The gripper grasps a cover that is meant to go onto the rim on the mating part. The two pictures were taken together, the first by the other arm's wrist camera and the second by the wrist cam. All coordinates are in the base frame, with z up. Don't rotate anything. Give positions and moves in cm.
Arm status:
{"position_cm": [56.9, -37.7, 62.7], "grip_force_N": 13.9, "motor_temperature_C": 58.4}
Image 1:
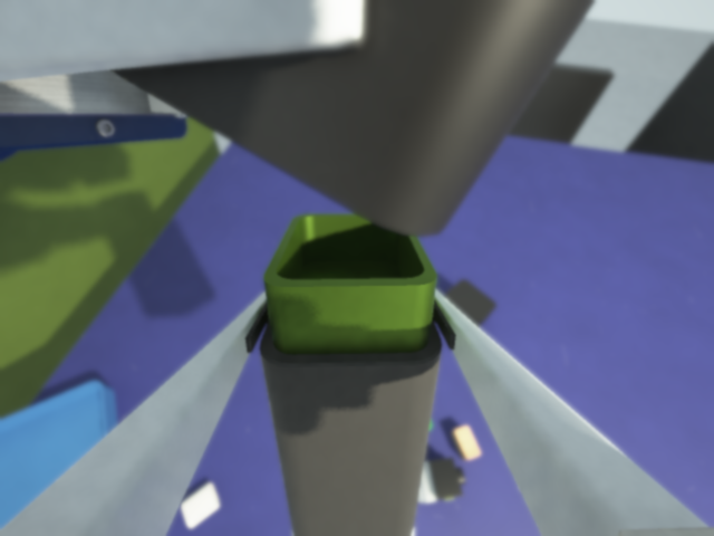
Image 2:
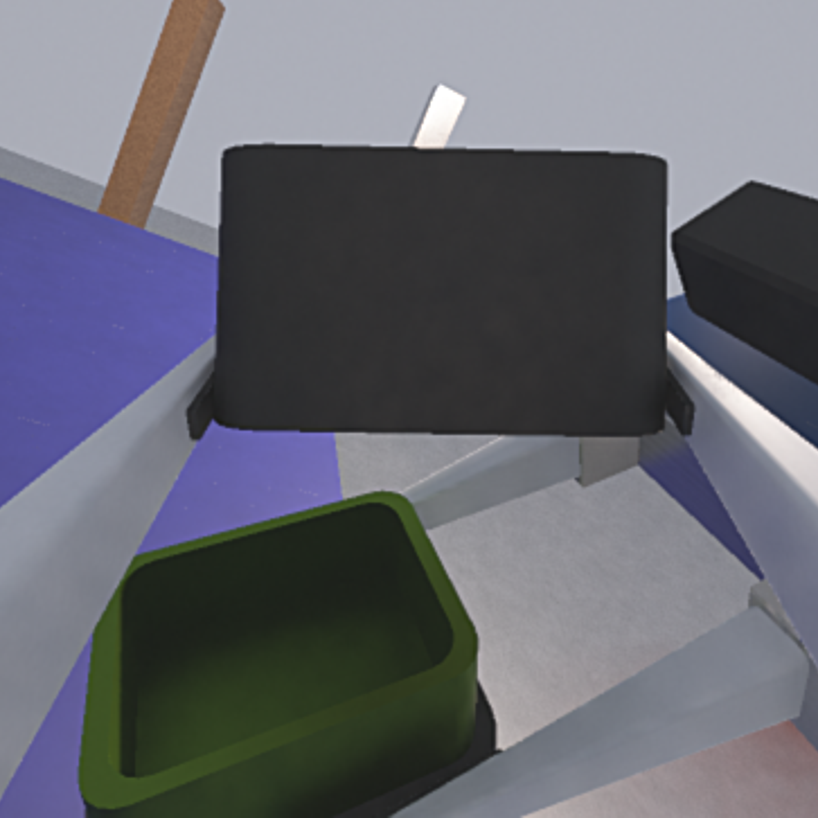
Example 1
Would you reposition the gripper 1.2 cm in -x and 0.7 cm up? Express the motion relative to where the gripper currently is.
[-1.2, 0.0, 0.7]
